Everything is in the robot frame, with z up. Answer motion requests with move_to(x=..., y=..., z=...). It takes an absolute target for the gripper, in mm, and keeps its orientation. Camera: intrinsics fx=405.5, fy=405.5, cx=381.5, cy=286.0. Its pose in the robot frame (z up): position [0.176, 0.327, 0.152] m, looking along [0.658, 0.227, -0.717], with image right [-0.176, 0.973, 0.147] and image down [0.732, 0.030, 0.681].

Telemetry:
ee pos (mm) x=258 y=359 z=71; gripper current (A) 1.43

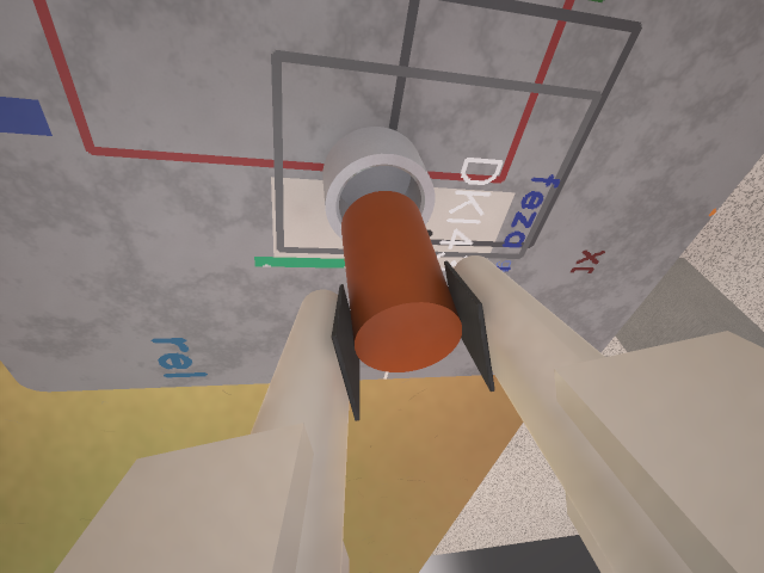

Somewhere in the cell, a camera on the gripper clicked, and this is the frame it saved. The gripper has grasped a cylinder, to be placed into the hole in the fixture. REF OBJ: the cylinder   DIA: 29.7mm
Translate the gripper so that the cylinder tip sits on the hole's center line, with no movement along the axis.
move_to(x=254, y=359, z=71)
